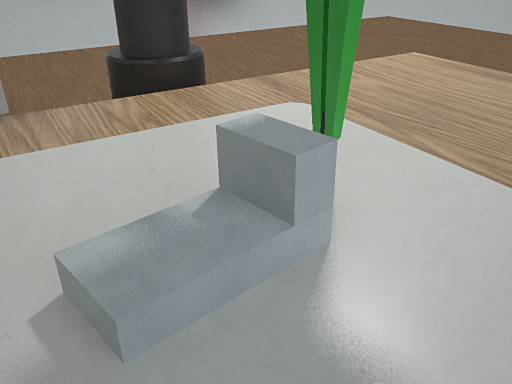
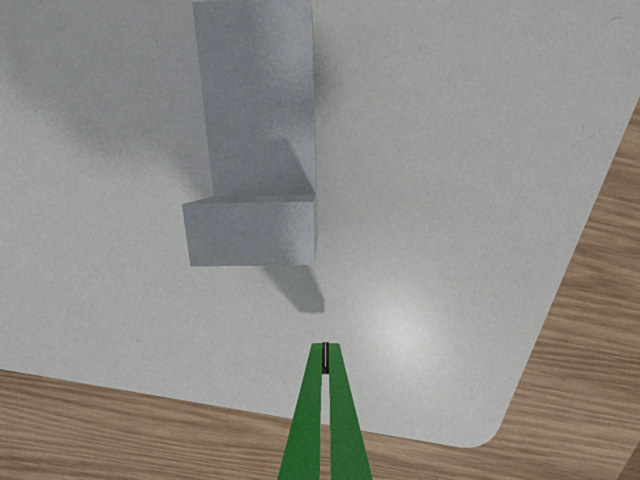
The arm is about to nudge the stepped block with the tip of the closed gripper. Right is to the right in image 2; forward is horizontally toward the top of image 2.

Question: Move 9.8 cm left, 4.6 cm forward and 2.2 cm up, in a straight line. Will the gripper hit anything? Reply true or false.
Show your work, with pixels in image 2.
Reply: Path of the gripper's tip: (325, 347) to (53, 269)
Height above the table: 1.7 cm to 4.0 cm
Nothing is in the way.
Answer: false

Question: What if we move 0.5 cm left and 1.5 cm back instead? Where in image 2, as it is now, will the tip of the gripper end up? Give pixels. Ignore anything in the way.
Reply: (315, 375)

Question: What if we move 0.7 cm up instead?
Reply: (325, 356)
